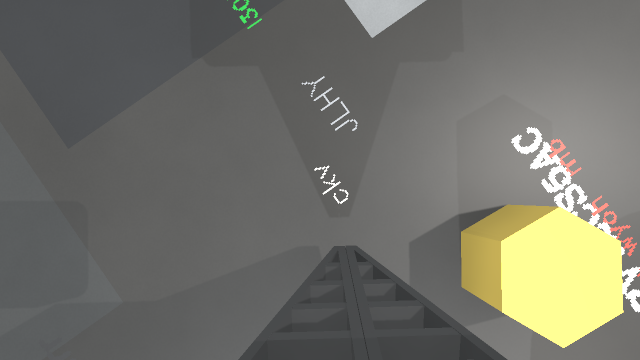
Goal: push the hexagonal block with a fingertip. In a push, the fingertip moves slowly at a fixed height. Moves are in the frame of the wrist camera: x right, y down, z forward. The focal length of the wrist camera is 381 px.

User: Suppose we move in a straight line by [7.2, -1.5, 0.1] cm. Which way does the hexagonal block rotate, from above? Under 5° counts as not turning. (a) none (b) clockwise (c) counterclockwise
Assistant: b
